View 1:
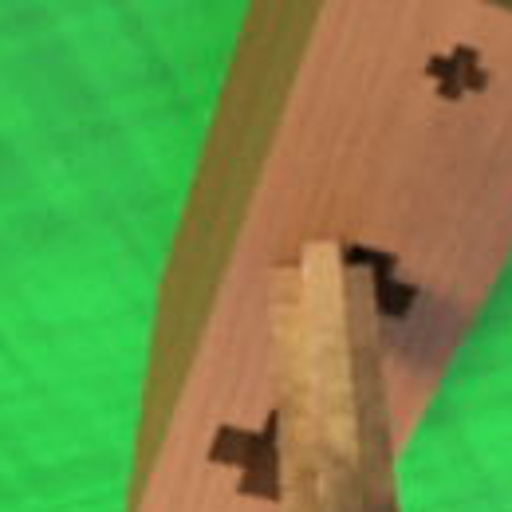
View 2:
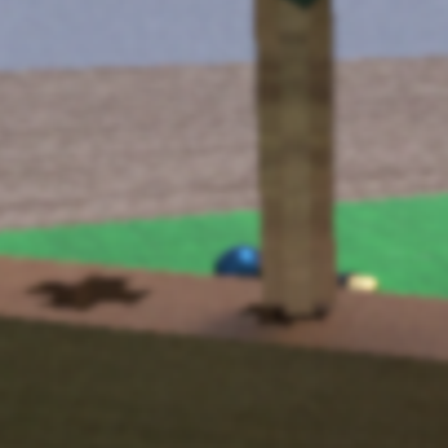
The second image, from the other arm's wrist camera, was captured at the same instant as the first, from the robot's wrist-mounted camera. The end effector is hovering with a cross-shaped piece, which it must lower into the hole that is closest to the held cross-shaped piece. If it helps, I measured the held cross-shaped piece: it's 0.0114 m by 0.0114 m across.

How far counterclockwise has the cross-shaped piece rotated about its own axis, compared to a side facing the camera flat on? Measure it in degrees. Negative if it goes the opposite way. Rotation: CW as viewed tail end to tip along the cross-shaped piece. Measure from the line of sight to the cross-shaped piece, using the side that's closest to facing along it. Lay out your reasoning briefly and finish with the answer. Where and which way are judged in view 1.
Across its tip, its midline runs from (270, 280) to (370, 278)
Square to the camera, that would run from (270, 282) to (370, 276)
So it's rolled about 3° clockwise
=> -3

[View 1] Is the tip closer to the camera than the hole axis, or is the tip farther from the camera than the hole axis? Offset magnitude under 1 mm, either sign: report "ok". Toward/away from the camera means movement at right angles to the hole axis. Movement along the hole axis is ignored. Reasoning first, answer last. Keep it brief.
View 1: tip at (320, 279), hole at (358, 290)
View 2: tip at (299, 299), hole at (285, 311)
Let g be the gap along the axis, d the offset away from view 1's camera, and s the offset to the right in view 1
s ≈ -4.3 mm
In view 1 it looks -1.0 mm out along the axis: 0.68 g + 0.73 d + 0.01 s = -1.0
In view 2 it looks 2.0 mm out along the axis: 0.95 g + 0.01 d - 0.31 s = 2.0
Solving: g = 0.7 mm, d = -2.0 mm
=> Closer

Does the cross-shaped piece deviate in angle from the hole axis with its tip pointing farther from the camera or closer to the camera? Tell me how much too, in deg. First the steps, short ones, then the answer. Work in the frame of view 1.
If it were straight, the cross-shaped piece would be seen about 43° from end-on
It's seen about 44° from end-on
Its tail end leans 44 - 43 = 1° farther from the camera, so its tip points closer to the camera
=> 1° closer

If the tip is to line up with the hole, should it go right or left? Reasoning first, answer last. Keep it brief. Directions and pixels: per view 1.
Tip at (320, 279), hole at (358, 290)
Gap along the axis ≈ 0.7 mm
Pushed straight in, it lands at (321, 275)
Its miss has a component of 37.7 px left
Scale that way ≈ 8.74 px/mm
Offset = 37.7 / 8.74 = 4.3 mm
=> Right

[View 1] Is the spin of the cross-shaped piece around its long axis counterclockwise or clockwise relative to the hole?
Counterclockwise

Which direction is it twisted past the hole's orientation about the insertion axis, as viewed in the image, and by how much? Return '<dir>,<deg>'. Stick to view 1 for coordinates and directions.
counterclockwise,18

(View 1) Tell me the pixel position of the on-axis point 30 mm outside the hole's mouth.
(354, 489)

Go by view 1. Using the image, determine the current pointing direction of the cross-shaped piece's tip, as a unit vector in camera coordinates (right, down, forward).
[-0.15, -0.78, 0.61]

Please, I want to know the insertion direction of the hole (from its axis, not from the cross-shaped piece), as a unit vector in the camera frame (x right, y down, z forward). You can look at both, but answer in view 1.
[-0.07, -0.77, 0.64]

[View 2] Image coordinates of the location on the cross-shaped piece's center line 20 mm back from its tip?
(296, 178)

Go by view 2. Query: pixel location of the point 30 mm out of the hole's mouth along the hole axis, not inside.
(286, 120)

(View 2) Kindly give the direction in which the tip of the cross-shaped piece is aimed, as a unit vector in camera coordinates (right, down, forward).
[-0.05, 0.92, 0.38]

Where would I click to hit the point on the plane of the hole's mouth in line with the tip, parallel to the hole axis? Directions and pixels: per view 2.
(299, 303)

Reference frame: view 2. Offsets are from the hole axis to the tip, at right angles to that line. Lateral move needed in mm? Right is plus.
-2.1 mm
